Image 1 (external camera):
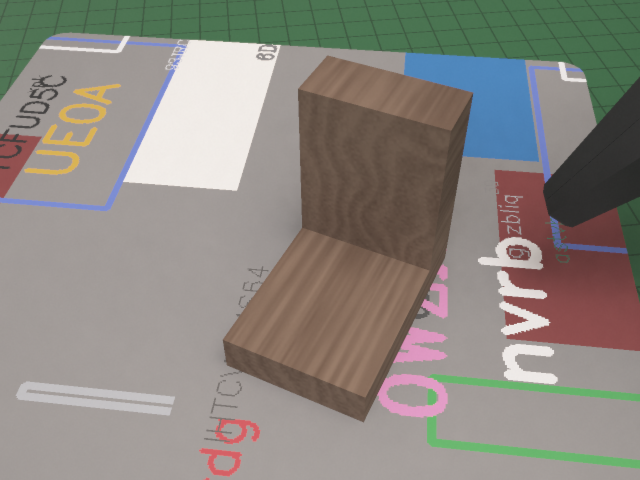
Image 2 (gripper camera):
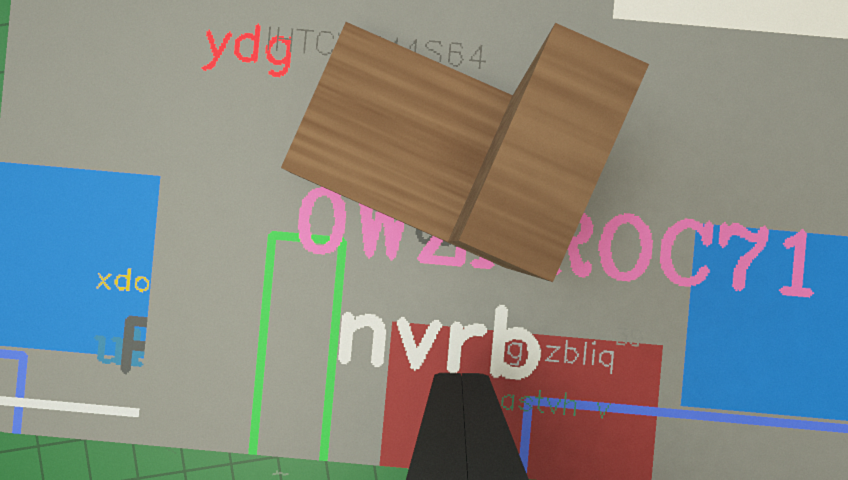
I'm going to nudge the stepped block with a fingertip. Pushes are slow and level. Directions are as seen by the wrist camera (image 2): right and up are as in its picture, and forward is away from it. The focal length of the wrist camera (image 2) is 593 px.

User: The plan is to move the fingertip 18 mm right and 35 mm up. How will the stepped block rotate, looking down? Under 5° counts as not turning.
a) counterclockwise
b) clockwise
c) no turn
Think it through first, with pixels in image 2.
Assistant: The push goes from (460, 382) to (527, 247).
In image 2, it goes mostly up.
The center of mass is at (476, 159). Projected to the push's height, it's at (481, 150).
The push's line passes right of the center of mass.
Pushing up, right of the center of mass, turns it counterclockwise.
Answer: a

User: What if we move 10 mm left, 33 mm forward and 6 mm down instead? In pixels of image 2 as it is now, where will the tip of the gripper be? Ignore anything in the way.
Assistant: (423, 378)

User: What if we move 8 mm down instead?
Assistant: (460, 414)

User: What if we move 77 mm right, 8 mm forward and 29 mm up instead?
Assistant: (737, 270)

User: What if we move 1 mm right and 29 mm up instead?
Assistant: (465, 271)

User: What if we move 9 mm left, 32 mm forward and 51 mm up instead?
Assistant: (425, 196)
